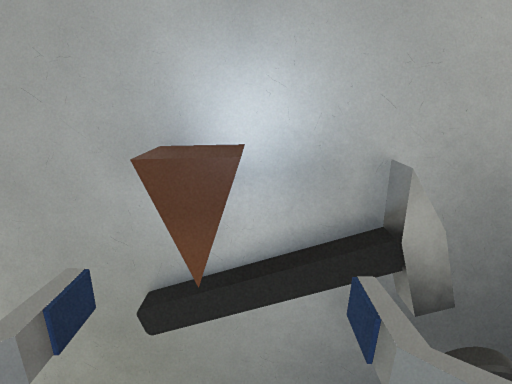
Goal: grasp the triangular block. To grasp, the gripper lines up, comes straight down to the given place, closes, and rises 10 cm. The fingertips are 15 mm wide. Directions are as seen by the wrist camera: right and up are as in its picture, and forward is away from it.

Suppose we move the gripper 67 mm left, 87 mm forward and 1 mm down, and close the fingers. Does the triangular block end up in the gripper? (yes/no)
no

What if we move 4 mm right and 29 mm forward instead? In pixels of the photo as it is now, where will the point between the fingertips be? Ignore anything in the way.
(239, 268)

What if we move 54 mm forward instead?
(234, 254)

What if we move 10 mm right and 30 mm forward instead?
(252, 267)

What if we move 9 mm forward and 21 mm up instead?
(224, 225)
